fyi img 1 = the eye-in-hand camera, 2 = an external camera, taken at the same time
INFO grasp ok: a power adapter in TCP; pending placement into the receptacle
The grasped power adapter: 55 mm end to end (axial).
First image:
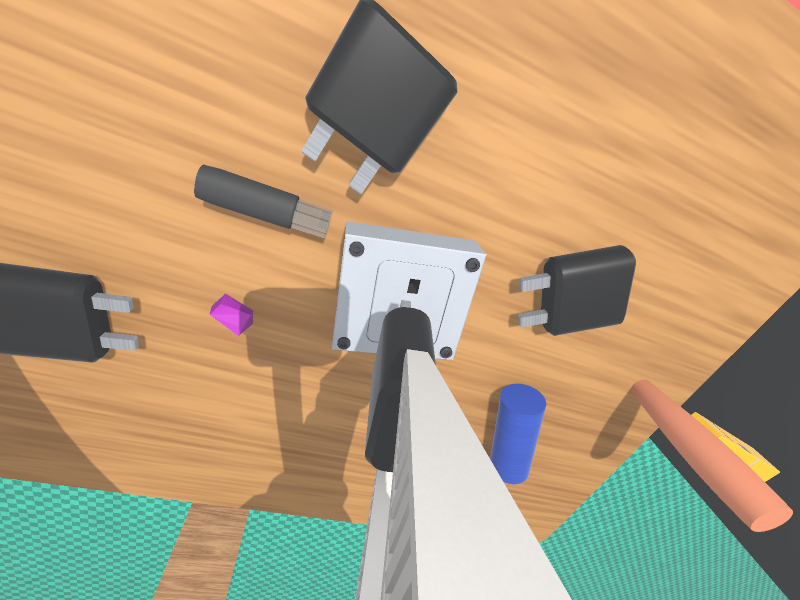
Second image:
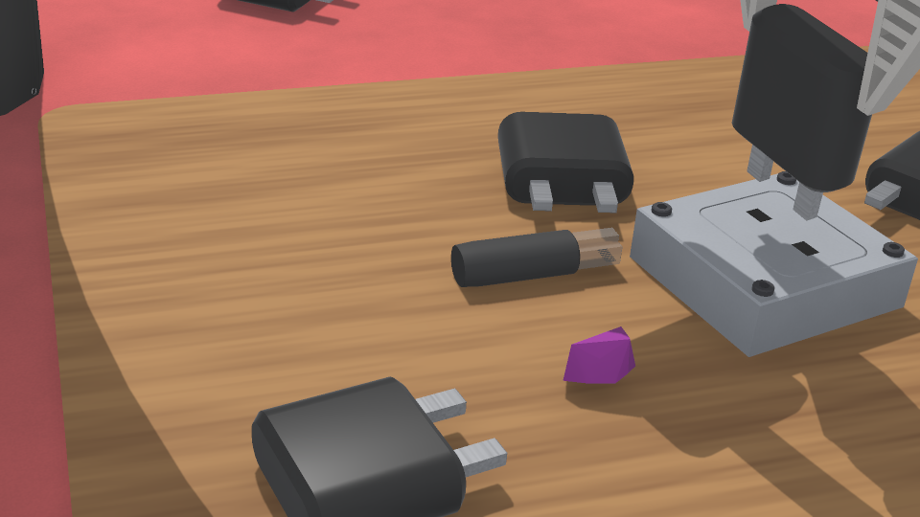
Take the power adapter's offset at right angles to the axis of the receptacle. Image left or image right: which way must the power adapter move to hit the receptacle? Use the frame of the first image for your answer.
Image right
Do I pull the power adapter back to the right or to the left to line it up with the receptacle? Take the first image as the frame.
right
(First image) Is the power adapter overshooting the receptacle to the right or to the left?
left
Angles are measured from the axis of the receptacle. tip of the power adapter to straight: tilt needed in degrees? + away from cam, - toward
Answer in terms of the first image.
+3°
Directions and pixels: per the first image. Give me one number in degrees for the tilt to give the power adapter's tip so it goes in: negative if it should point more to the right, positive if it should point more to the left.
+6°
